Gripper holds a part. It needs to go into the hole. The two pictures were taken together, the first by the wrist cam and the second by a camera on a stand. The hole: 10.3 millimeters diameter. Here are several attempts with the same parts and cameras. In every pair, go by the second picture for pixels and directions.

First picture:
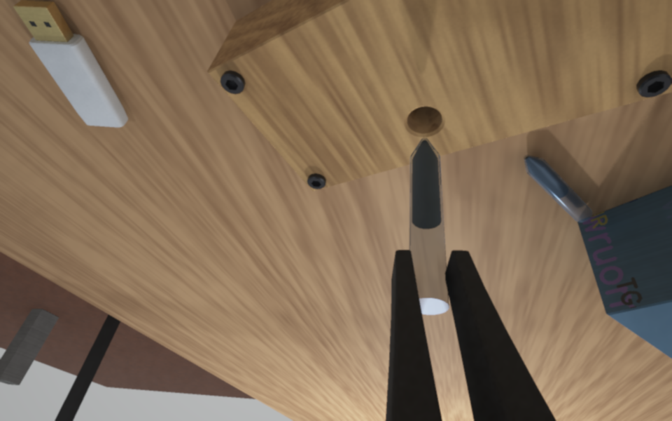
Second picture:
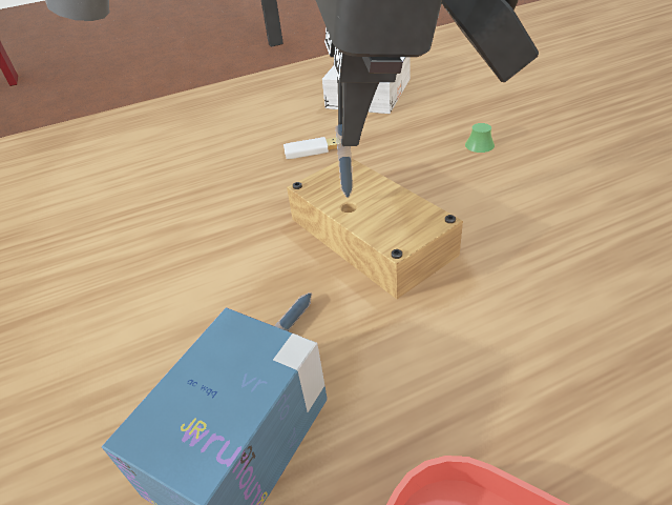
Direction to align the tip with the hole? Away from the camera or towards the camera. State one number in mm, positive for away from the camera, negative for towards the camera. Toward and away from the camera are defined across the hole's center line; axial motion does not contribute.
-0.1
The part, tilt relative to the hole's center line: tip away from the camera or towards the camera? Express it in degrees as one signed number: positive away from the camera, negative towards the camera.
0
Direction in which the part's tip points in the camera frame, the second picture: [0.08, 0.74, 0.66]

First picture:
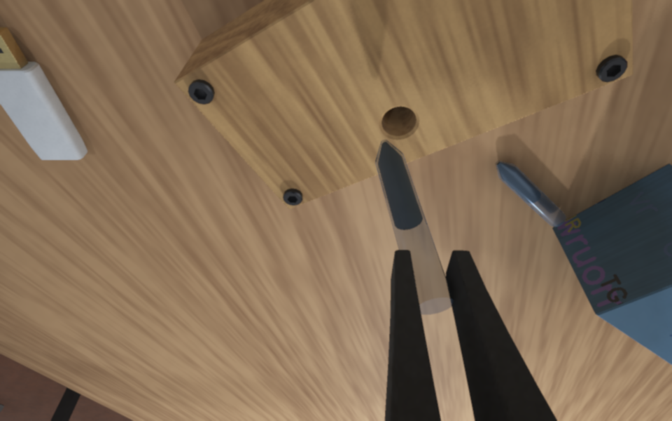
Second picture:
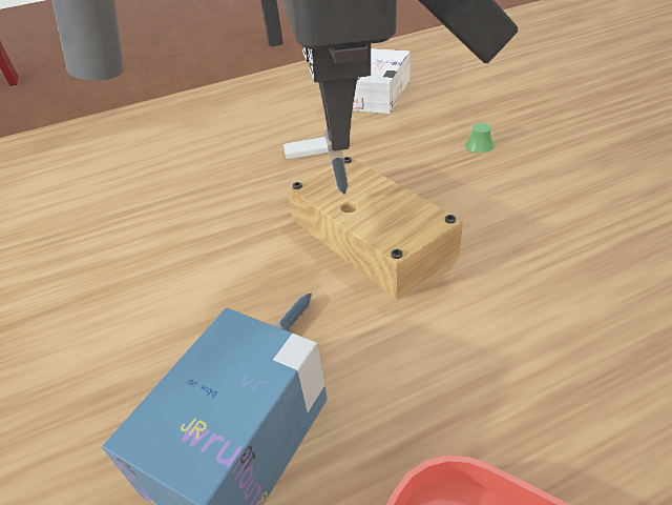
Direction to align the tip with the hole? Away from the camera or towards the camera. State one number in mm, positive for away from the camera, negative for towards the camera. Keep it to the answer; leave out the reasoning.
-4.6
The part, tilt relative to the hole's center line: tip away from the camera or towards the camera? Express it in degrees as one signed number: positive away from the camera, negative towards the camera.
9
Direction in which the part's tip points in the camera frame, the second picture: [0.16, 0.61, 0.77]

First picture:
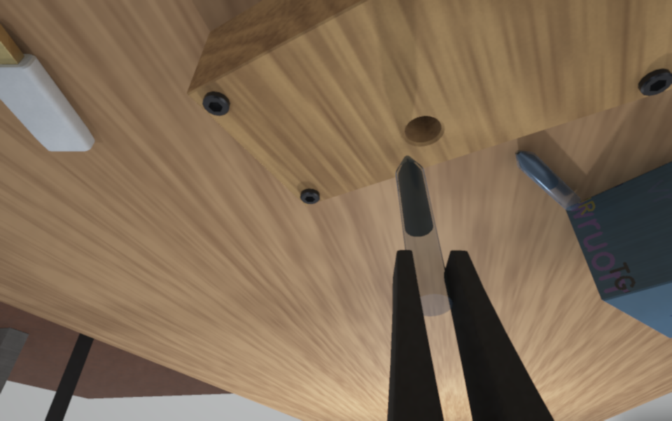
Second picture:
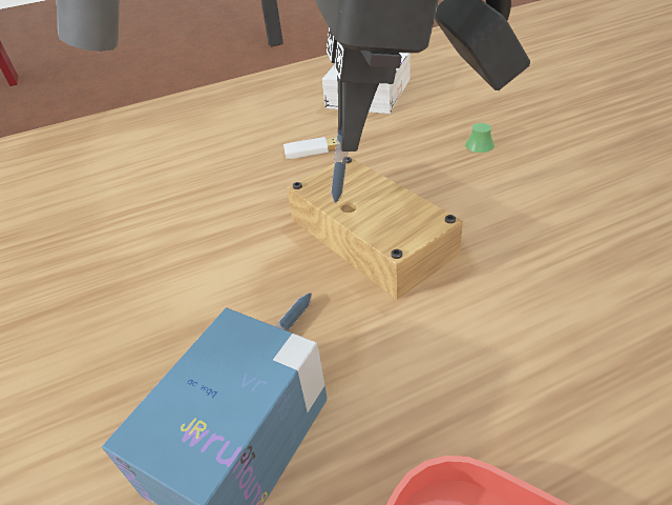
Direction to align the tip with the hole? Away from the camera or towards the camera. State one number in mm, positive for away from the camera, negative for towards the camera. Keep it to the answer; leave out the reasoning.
-2.6
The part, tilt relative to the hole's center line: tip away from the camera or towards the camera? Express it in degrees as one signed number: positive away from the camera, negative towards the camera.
-2
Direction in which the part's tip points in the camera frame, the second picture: [-0.11, 0.77, 0.62]

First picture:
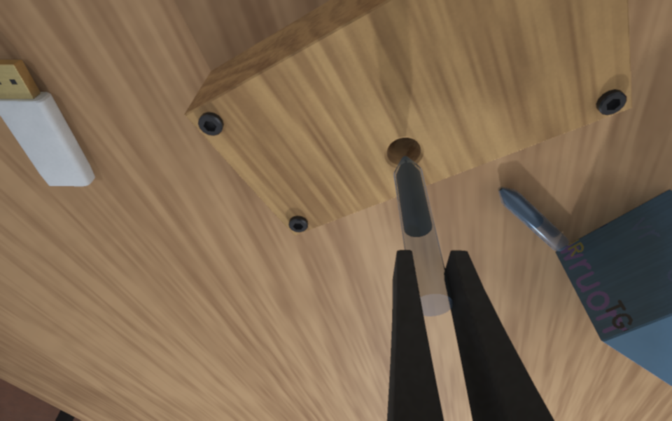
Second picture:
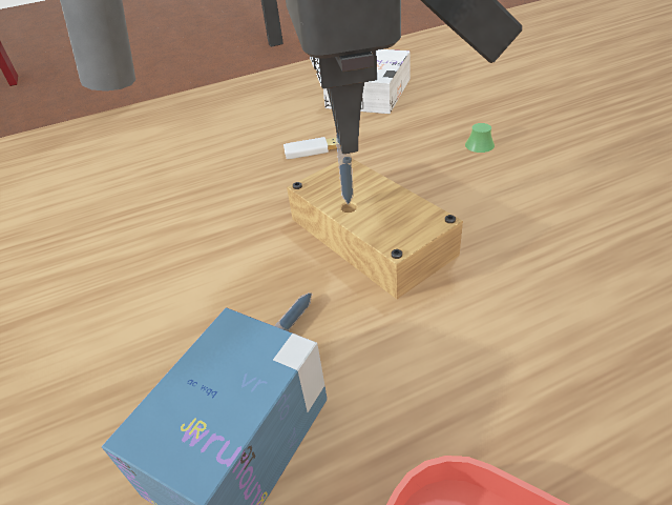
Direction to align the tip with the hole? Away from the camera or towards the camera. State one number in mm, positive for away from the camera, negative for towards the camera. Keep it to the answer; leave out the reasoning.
0.0
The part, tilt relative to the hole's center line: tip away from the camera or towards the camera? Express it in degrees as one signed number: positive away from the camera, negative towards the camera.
0
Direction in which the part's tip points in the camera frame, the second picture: [0.09, 0.74, 0.66]
